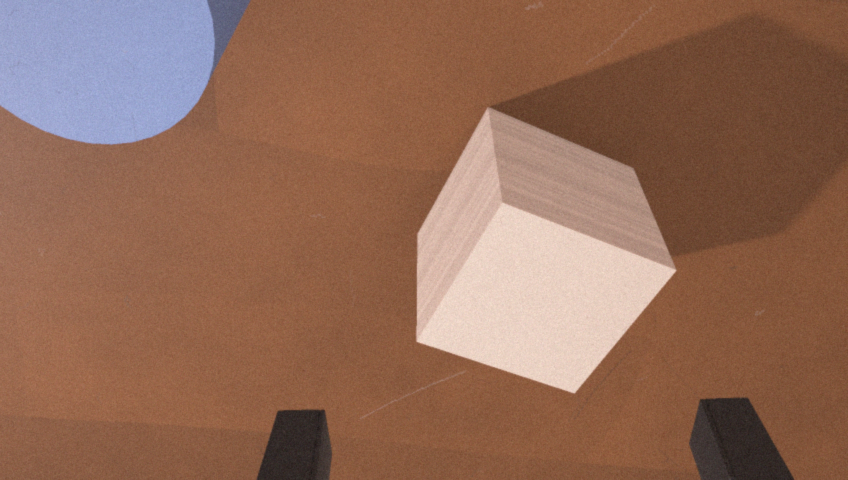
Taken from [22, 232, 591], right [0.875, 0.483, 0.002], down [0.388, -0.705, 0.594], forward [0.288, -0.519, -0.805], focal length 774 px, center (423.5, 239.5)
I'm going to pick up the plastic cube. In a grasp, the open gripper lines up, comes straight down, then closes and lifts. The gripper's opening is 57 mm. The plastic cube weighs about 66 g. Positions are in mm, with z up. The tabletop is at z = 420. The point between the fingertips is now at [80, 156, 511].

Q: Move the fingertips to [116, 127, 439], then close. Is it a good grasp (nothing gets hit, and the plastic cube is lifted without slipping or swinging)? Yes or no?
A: No

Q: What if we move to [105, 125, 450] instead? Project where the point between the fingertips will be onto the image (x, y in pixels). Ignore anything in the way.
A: [507, 338]

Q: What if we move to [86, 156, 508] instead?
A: [542, 425]

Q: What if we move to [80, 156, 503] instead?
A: [506, 391]
